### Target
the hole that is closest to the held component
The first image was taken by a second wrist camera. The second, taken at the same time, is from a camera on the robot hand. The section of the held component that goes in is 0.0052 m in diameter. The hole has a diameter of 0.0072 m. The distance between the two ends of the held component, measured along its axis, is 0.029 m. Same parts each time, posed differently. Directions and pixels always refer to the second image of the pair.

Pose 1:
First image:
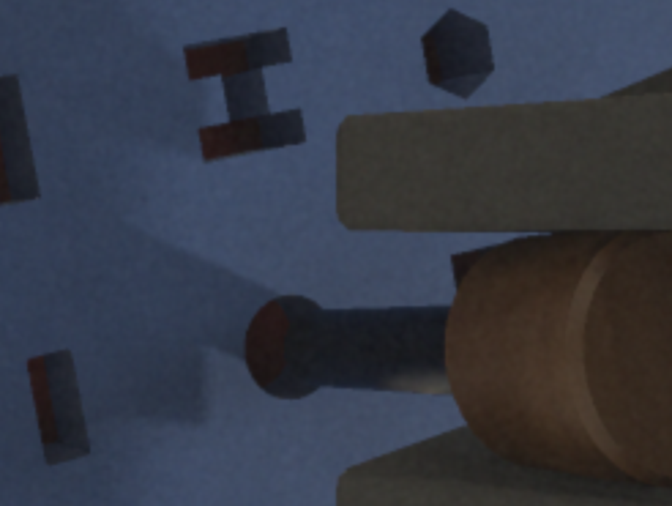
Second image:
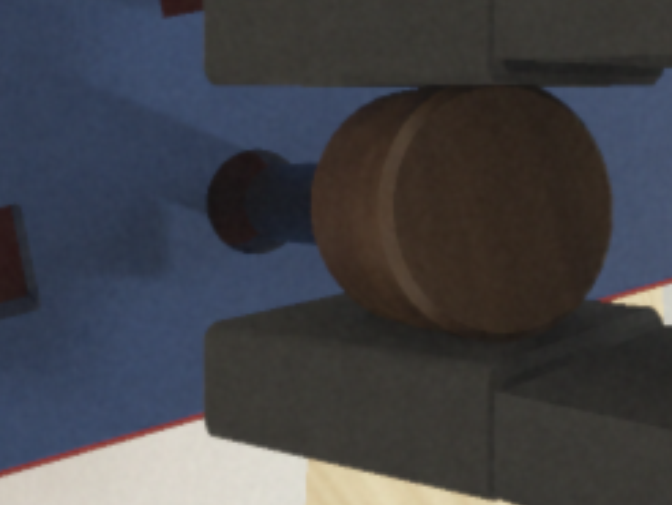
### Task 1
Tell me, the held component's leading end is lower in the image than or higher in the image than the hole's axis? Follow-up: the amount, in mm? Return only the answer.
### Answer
0.3 mm higher
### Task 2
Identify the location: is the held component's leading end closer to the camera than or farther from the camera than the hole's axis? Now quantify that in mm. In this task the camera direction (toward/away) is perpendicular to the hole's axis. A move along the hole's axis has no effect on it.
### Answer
1.4 mm farther
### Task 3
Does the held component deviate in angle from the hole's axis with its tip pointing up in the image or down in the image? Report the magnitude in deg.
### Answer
4° down
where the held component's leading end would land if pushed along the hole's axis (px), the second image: (276, 201)

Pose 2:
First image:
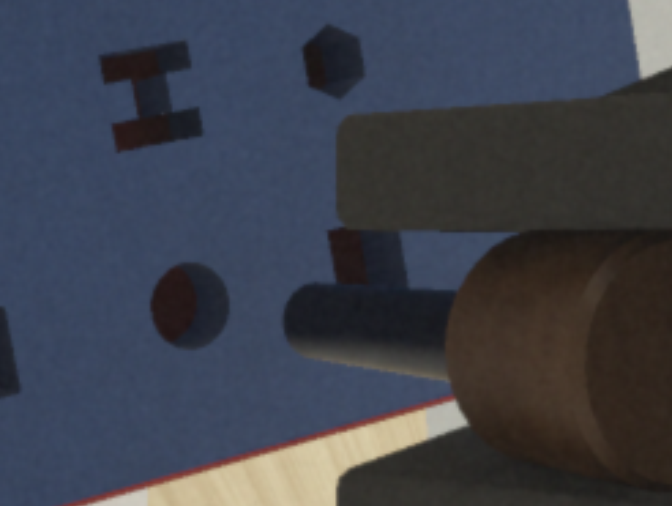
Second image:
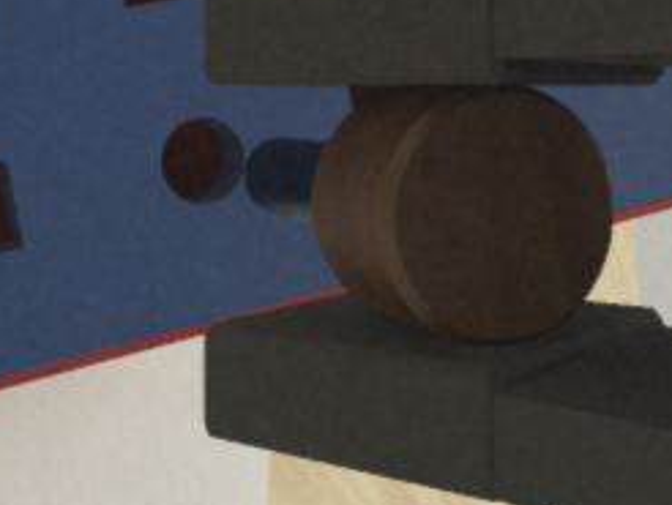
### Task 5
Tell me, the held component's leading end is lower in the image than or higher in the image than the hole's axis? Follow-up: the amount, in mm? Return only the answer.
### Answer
0.1 mm lower
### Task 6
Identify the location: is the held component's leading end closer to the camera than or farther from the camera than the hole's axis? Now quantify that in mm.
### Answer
0.0 mm
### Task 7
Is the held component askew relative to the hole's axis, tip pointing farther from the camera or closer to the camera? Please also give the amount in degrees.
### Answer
0°
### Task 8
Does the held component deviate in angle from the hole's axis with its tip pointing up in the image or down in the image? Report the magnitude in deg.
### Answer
0°
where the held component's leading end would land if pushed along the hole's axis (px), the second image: (202, 161)

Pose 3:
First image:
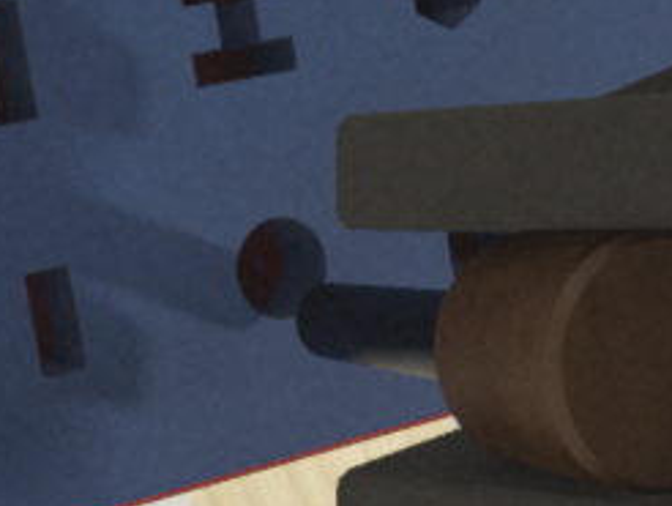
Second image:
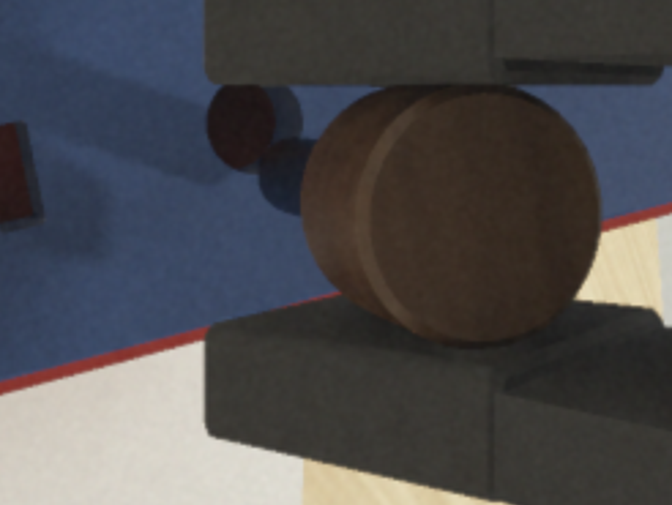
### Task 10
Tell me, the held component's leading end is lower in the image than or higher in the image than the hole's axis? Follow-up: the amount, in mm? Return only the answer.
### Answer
3.2 mm lower
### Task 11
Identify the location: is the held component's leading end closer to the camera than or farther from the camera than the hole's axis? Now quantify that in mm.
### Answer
2.1 mm farther
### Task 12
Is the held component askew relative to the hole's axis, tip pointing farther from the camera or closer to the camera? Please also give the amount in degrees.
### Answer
4° farther
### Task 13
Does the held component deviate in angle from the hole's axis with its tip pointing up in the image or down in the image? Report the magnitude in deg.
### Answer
1° up
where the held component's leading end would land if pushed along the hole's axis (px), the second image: (277, 172)

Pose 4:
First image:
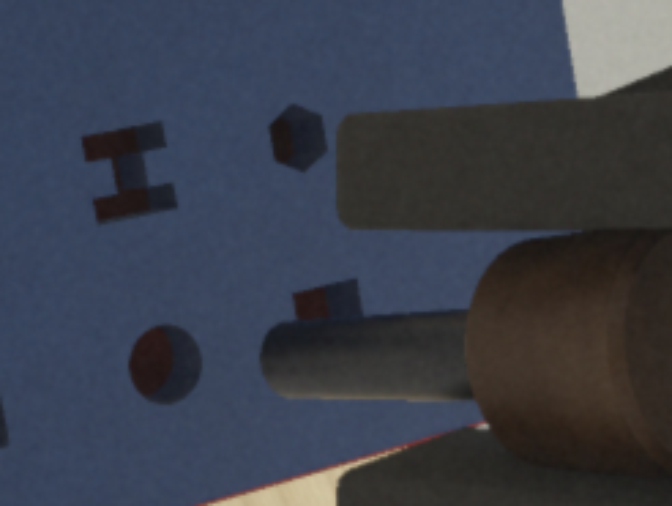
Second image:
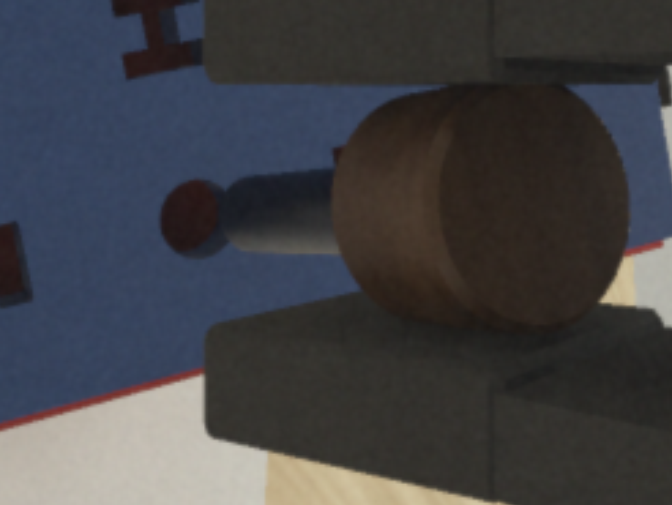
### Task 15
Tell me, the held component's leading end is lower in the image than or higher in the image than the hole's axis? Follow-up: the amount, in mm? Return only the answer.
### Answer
1.6 mm higher
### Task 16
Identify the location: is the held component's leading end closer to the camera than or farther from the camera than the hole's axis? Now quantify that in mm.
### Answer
4.8 mm closer
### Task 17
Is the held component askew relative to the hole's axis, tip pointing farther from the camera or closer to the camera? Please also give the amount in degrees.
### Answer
6° closer
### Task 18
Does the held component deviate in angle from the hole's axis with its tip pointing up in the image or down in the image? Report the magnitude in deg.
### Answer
8° down
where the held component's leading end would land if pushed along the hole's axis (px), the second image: (154, 186)

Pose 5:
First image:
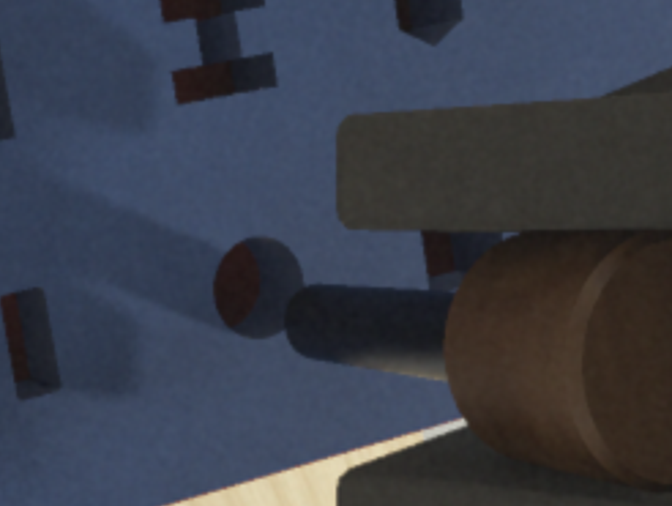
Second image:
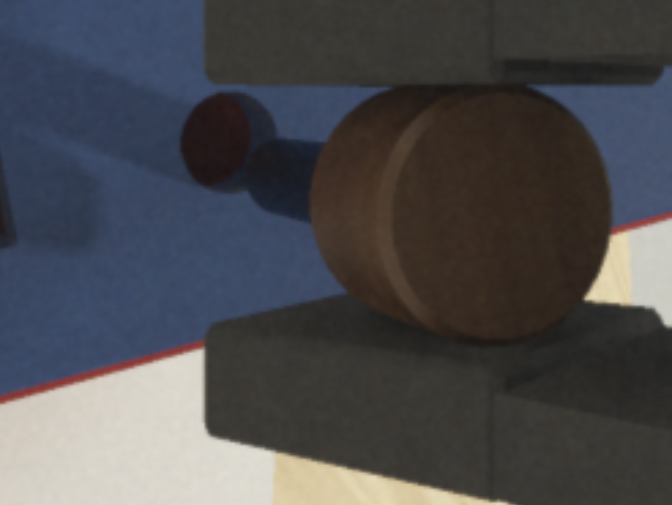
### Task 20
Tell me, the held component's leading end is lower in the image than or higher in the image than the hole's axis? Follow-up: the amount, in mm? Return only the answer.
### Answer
1.5 mm lower
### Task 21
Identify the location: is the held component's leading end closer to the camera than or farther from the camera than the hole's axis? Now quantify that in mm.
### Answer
3.1 mm farther
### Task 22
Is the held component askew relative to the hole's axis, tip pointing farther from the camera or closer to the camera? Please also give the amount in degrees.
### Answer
2° farther
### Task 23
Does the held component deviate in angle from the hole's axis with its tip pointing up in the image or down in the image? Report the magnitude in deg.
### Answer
2° down
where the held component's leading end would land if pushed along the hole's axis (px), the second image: (266, 172)
